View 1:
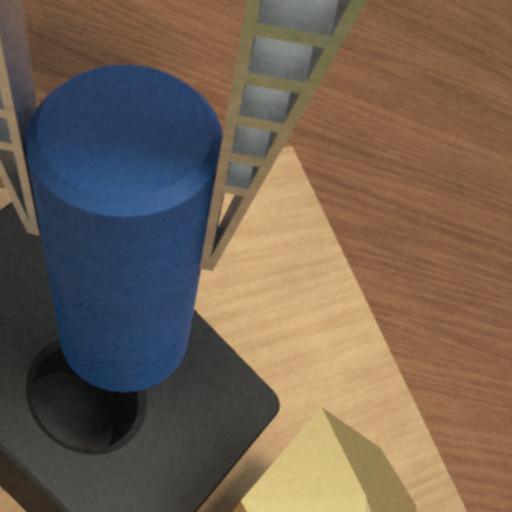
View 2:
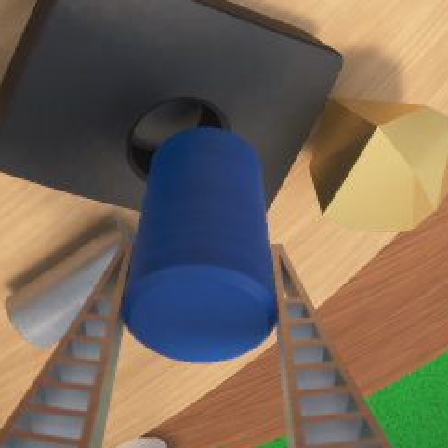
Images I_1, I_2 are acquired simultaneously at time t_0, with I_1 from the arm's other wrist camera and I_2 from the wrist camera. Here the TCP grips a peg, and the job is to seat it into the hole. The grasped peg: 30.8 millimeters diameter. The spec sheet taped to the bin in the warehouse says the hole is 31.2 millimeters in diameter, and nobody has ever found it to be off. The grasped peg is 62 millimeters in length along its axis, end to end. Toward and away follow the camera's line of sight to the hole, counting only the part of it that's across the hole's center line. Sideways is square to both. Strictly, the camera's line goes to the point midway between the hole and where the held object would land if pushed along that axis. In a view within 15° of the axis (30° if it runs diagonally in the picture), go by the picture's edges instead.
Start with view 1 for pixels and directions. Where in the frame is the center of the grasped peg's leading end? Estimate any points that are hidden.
(124, 339)
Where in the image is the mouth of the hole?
(88, 393)
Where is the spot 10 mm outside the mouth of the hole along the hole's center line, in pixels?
(99, 380)
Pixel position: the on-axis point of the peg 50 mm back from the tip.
(124, 186)
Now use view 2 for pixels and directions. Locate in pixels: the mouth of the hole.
(179, 144)
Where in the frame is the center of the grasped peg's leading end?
(205, 169)
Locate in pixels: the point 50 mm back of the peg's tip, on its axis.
(200, 286)
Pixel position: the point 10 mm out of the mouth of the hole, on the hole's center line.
(189, 159)
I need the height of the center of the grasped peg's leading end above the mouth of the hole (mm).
25 mm
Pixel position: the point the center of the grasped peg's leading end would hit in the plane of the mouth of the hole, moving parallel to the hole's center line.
(179, 130)
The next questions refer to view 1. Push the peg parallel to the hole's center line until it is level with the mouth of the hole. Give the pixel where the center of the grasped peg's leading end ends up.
(93, 376)
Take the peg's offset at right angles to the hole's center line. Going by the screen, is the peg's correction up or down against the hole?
The correction is down on the screen.
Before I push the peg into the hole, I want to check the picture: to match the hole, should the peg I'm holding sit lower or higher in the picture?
lower
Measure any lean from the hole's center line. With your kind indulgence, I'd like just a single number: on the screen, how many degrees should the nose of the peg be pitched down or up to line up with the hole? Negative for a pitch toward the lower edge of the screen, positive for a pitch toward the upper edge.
+5°
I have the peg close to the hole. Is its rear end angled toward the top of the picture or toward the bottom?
Top
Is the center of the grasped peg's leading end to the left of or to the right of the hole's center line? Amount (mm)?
Right, 1 mm
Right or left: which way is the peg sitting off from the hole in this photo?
right
